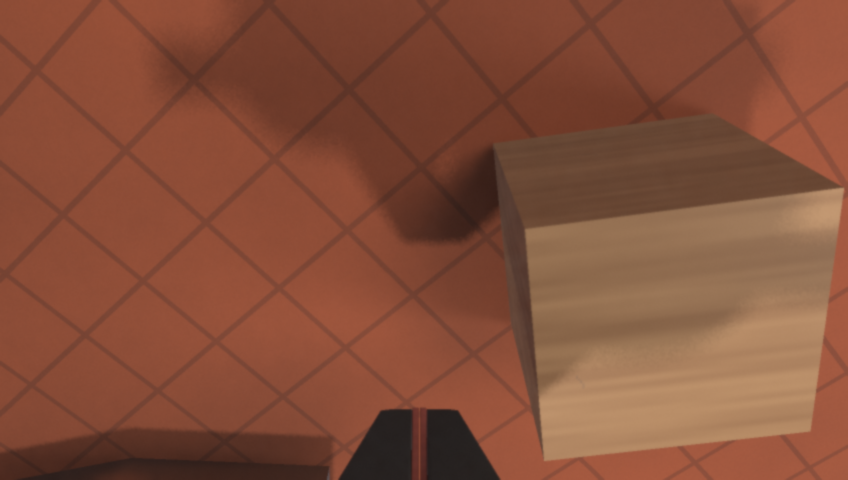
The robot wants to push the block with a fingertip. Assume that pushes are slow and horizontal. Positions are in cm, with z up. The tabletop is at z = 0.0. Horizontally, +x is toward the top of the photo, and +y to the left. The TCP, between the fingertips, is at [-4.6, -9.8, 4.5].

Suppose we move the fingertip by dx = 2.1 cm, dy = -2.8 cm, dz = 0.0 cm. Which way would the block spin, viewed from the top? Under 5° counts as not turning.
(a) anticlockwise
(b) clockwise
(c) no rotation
b
